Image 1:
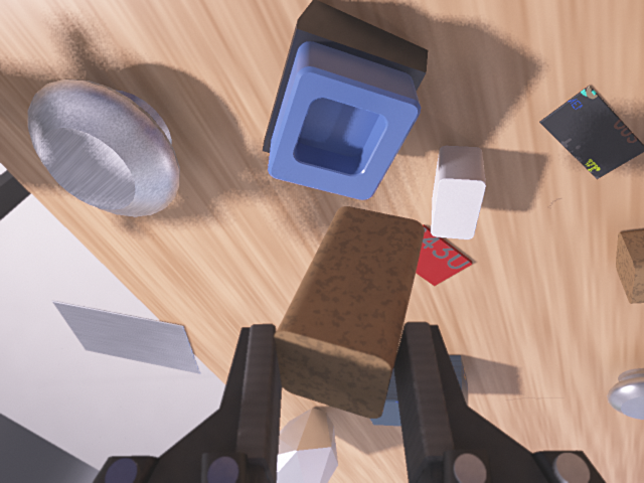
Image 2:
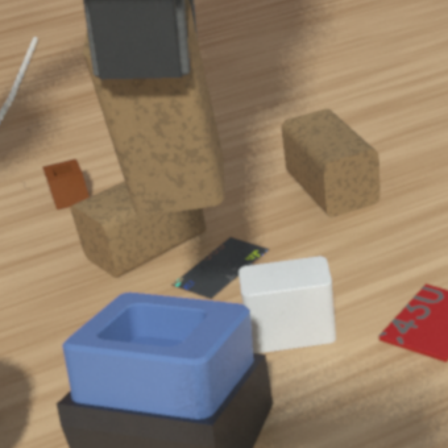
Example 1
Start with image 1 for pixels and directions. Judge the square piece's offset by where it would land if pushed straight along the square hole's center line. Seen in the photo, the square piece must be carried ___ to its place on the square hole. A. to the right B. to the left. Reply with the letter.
B
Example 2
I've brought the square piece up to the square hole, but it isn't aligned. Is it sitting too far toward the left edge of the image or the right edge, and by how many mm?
The right edge, 7.5 mm
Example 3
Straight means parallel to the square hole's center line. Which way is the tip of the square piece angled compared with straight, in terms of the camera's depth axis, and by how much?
Away from the camera, 9°
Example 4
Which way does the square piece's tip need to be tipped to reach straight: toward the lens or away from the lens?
Toward the lens, by 9°.
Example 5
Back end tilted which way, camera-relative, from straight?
Toward the camera.
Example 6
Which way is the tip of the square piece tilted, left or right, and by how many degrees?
Right, 18 degrees
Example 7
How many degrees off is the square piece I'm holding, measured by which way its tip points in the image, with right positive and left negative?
18°
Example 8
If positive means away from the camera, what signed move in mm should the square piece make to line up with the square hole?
-10.6 mm
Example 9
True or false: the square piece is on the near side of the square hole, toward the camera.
False
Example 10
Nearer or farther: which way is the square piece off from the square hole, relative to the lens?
Farther
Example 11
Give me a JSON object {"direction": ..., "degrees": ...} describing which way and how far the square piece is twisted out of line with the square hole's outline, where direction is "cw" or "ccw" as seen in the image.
{"direction": "ccw", "degrees": 19}
